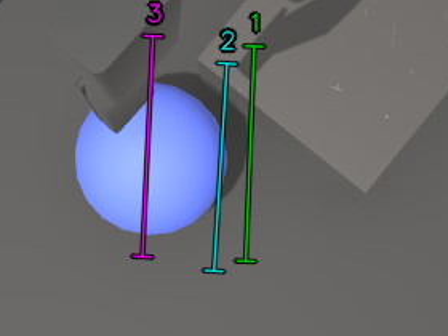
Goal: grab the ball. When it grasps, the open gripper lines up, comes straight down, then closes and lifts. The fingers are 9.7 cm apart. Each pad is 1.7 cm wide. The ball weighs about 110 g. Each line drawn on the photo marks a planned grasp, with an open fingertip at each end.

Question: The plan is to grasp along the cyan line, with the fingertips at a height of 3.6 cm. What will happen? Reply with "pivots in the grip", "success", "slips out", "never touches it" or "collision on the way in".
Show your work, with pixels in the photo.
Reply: Open fingertips: (213, 270) and (226, 63)
Way in: clear.
The fingers overlap it by 2.4 cm from their tips.
They meet a corner or a slope.
That's too steep for friction to hold.
Answer: slips out
